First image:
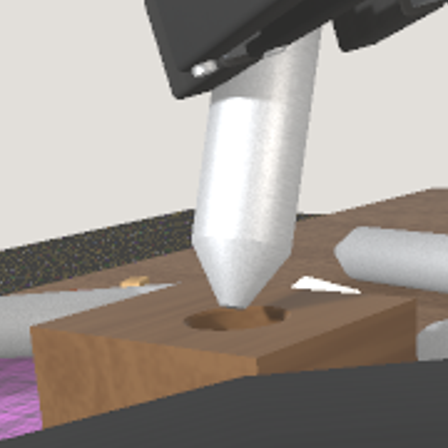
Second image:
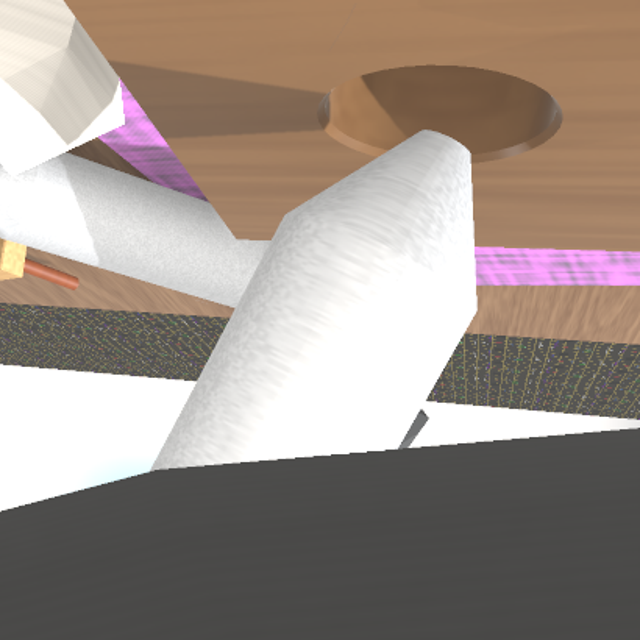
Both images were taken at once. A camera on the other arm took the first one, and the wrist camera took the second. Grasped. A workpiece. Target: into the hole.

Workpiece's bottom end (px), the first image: (232, 307)
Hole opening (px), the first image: (236, 317)
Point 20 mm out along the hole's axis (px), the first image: (230, 228)
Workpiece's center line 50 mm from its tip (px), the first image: (263, 85)
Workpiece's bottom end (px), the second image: (445, 144)
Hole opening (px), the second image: (435, 119)
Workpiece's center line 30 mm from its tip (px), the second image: (302, 402)
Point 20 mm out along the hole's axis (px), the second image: (407, 309)
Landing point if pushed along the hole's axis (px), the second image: (448, 118)
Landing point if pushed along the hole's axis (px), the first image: (233, 318)
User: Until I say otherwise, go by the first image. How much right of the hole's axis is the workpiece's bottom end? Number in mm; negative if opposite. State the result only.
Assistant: -0.7
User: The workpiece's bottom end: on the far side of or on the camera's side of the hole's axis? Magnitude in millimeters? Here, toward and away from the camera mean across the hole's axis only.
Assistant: Camera's side, 1.1 mm
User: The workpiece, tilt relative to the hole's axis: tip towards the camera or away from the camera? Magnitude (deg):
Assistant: Towards, 19°
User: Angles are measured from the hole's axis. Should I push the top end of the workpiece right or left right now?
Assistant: Left
